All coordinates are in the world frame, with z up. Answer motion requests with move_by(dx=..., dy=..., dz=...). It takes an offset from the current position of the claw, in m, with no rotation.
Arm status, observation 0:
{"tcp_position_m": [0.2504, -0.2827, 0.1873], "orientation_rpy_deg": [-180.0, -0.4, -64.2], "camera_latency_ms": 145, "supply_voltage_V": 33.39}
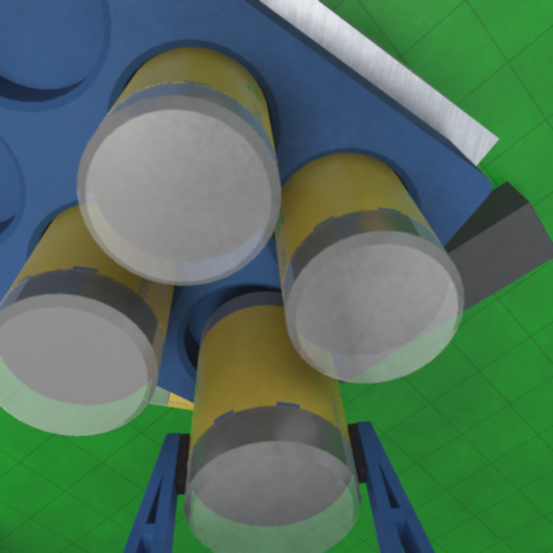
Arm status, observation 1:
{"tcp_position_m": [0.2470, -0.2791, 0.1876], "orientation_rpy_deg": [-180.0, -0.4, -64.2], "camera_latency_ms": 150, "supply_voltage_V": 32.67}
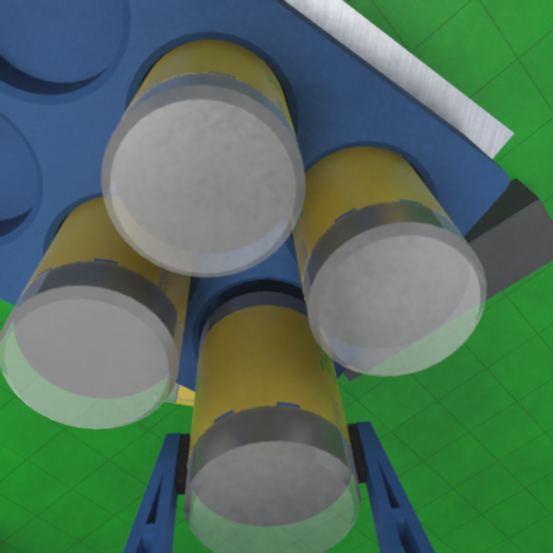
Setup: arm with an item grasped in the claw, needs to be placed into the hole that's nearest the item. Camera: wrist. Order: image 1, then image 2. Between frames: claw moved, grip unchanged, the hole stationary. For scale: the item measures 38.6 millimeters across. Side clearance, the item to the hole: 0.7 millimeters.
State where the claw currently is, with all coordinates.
[0.2470, -0.2791, 0.1876]

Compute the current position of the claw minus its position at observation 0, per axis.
[-0.0034, 0.0036, 0.0003]

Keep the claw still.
move_by(dx=0.0000, dy=0.0000, dz=0.0000)

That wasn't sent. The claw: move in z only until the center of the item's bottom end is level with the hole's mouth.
move_by(dx=0.0000, dy=0.0000, dz=-0.0019)
